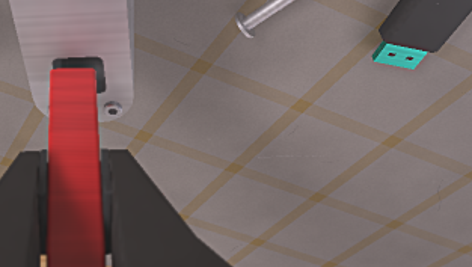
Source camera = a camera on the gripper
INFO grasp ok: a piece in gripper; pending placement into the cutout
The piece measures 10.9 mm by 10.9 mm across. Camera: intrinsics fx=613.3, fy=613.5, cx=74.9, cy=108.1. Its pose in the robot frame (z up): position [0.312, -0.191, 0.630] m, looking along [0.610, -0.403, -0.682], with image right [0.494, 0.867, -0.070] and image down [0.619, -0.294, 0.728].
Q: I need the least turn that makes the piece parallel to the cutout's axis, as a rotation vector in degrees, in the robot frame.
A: [5, -2, 0]

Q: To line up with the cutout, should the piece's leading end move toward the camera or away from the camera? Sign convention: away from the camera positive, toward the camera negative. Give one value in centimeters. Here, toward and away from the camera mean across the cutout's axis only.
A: -0.03

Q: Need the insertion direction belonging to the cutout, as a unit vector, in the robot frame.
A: [0.00, 0.00, -1.00]

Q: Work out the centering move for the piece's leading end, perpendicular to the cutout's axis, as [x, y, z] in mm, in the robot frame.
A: [0.5, 1.4, 0.0]

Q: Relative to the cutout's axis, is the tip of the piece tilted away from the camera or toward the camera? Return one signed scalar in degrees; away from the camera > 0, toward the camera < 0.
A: 1

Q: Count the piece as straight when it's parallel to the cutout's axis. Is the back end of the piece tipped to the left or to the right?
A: right

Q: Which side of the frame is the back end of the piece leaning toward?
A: Right

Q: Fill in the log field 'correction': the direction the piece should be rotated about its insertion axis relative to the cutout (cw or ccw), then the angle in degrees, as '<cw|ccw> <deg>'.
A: ccw 6

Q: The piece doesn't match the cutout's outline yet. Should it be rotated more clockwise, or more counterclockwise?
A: It should be rotated more counterclockwise.

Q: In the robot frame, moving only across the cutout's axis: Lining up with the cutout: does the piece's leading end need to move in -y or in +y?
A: +y

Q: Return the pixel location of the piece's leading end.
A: (72, 85)

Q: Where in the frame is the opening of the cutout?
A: (79, 76)

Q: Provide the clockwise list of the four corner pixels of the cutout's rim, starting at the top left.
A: (50, 58), (102, 56), (107, 93), (58, 94)

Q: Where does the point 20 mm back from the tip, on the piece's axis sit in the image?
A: (74, 148)

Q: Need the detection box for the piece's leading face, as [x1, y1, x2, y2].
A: [49, 68, 95, 101]

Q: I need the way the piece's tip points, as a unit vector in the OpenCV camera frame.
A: [-0.02, -0.72, 0.69]

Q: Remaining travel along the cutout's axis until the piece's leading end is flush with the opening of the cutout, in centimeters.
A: 0.31 cm

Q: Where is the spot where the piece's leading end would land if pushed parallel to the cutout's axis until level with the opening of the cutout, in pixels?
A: (73, 76)

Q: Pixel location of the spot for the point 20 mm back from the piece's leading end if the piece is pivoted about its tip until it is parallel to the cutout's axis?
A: (66, 149)

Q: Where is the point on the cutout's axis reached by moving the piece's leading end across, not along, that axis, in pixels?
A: (78, 85)
